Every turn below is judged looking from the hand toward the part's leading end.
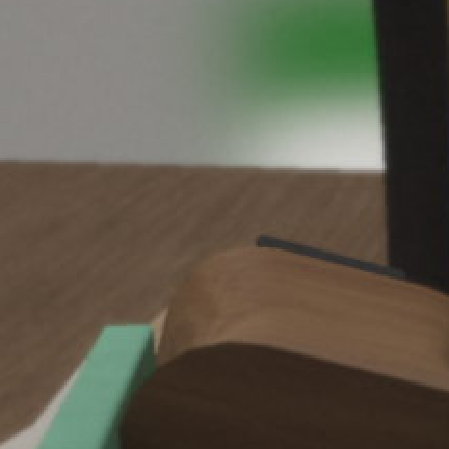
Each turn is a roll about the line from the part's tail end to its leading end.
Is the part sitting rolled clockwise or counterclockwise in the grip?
clockwise
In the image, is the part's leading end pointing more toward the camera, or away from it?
away
